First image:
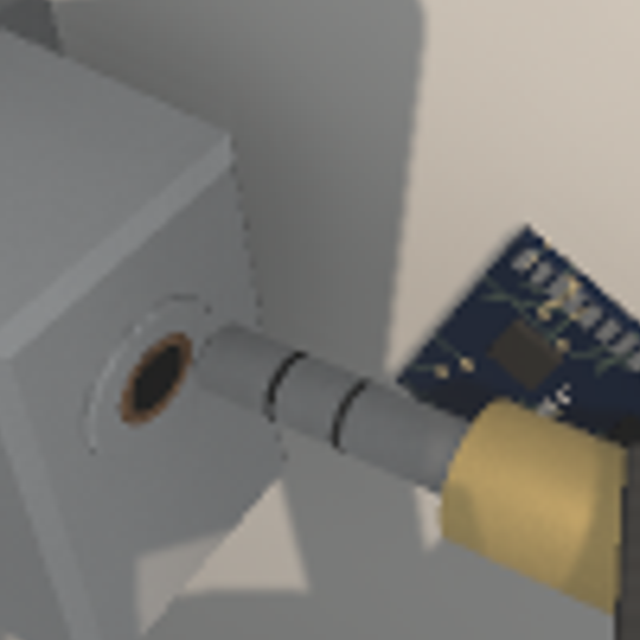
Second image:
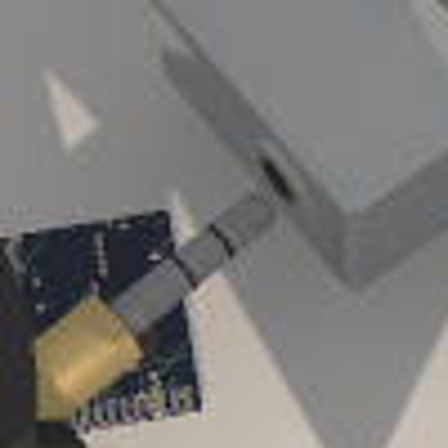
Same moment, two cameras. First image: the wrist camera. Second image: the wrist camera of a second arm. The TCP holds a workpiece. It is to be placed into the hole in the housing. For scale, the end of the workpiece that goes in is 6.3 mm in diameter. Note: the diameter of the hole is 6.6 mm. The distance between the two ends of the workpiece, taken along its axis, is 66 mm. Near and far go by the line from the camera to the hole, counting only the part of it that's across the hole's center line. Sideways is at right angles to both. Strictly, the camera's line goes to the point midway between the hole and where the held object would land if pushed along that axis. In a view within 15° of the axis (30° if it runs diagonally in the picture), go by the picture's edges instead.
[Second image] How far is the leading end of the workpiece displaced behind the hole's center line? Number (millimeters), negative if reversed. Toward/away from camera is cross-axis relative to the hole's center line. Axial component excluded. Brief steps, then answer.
The second image: tip at x=265, y=204, hole at x=277, y=180
The first image: tip at x=212, y=353, hole at x=157, y=379
Let g be the gap along the axis, d the offset away from the second image's camera, and s the offset downward in the second image
s ≈ 2.1 mm
In the second image it looks 3.6 mm out along the axis: 0.97 g + 0.26 d = 3.6
In the first image it looks -4.2 mm across the axis (down is positive): -0.66 d - 0.75 s = -4.2
Solving: g = 2.6 mm, d = 4.0 mm
=> 4.0

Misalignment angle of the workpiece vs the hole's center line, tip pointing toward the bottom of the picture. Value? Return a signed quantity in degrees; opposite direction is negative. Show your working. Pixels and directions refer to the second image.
Tip at x=265, y=204
30 mm back along its center line: x=116, y=326
If it were straight, that would be at x=106, y=313
The difference has a component of 15.9 px toward the bottom of the picture
At about 6.64 px/mm, that's 15.9 / 6.64 = 2.4 mm
Its back end leans asin(2.4 / 30) = 5° that way, so its tip points toward the top of the picture
=> -5
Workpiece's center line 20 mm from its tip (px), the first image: x=384, y=428
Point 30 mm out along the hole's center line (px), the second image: x=116, y=289
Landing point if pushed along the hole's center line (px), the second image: x=279, y=195
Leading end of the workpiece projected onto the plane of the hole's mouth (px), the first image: x=191, y=342

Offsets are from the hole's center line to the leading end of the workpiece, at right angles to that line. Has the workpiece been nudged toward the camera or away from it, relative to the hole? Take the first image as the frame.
Away from it

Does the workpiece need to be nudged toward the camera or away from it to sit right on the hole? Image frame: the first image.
Toward it
